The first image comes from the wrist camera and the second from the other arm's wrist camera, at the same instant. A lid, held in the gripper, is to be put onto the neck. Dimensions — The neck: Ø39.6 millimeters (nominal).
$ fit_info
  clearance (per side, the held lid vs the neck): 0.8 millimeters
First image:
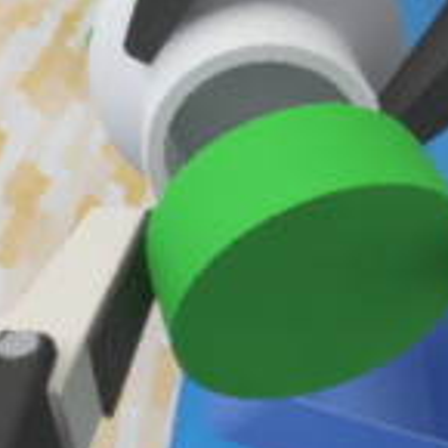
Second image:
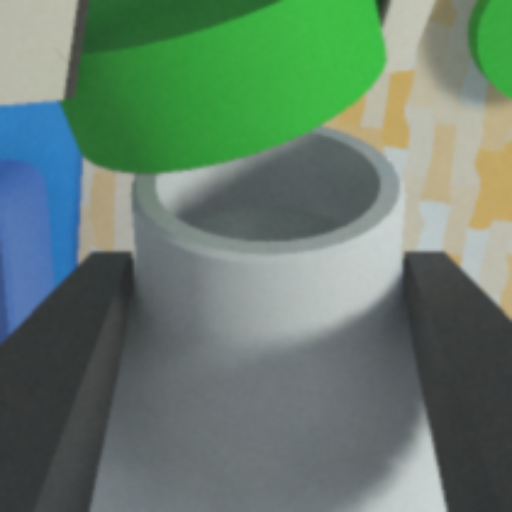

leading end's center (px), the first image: [292, 224]
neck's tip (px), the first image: [264, 153]
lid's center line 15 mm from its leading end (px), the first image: [327, 299]
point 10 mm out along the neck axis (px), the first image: [271, 187]
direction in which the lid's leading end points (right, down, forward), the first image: [-0.37, -0.65, 0.67]
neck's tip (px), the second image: [268, 178]
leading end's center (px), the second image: [231, 91]
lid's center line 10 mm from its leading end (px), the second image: [210, 26]
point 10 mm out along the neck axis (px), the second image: [268, 116]
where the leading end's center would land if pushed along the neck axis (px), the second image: [232, 168]
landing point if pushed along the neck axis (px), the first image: [282, 179]

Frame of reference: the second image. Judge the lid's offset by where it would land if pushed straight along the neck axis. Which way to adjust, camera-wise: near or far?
Near.

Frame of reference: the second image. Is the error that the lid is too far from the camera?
Yes

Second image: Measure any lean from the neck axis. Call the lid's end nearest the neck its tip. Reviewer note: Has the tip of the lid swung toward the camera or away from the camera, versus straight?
The tip has swung 2° toward the camera.

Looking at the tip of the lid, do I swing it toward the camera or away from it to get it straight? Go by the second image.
Away

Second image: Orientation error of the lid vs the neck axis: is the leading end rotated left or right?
right

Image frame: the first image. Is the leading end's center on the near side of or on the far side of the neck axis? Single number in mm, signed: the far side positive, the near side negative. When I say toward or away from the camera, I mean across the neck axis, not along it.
5.6
